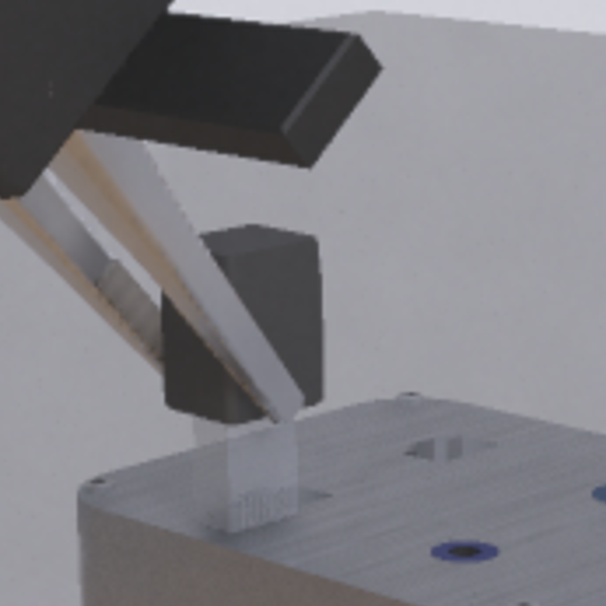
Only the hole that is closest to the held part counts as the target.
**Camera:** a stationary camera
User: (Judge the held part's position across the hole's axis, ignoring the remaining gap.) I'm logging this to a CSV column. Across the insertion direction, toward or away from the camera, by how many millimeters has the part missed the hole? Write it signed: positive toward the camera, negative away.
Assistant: 9
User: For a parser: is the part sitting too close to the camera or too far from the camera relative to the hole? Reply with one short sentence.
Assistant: It is too close to the camera.
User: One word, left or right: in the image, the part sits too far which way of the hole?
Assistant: left
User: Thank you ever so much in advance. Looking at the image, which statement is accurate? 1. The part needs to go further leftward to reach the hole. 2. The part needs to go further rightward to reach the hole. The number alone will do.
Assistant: 2
